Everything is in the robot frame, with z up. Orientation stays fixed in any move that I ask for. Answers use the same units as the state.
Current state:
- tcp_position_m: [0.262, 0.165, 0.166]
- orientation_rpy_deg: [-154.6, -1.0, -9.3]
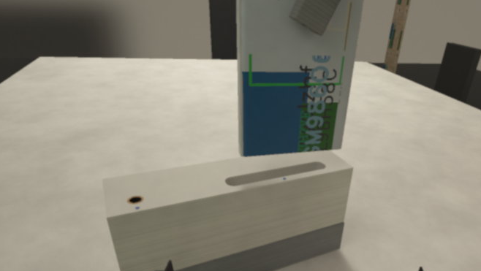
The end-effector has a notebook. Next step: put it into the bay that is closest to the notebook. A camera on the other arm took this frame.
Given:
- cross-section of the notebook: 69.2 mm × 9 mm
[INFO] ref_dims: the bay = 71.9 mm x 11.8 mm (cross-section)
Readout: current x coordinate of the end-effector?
0.262 m

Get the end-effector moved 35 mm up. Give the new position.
[0.262, 0.165, 0.201]
